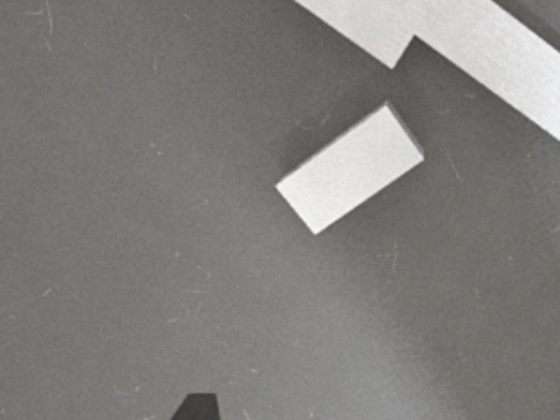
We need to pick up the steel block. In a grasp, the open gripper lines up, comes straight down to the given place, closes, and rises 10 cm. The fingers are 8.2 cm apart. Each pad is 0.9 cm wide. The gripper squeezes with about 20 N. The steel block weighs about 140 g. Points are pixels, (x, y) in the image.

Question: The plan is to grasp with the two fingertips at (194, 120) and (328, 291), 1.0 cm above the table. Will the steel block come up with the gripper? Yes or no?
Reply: No
